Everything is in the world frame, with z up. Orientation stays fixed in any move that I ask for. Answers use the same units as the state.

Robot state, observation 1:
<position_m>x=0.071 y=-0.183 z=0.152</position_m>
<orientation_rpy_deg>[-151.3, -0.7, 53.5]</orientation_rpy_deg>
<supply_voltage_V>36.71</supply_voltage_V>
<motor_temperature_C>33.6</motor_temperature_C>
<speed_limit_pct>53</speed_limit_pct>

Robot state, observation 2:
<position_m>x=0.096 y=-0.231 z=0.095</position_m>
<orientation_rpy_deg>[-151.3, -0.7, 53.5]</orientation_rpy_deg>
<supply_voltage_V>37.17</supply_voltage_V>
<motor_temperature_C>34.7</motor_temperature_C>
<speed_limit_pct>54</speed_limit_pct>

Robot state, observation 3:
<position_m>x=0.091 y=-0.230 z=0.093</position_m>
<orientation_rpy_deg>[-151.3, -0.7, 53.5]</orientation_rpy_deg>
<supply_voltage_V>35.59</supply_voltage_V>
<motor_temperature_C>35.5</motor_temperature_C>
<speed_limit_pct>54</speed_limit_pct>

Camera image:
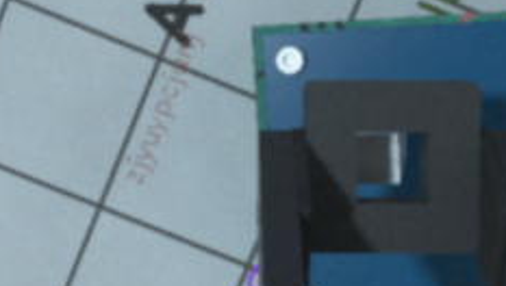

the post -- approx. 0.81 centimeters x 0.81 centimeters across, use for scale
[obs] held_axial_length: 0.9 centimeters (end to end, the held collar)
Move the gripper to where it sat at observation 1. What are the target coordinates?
x=0.071 y=-0.183 z=0.152

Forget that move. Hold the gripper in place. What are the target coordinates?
x=0.091 y=-0.230 z=0.093
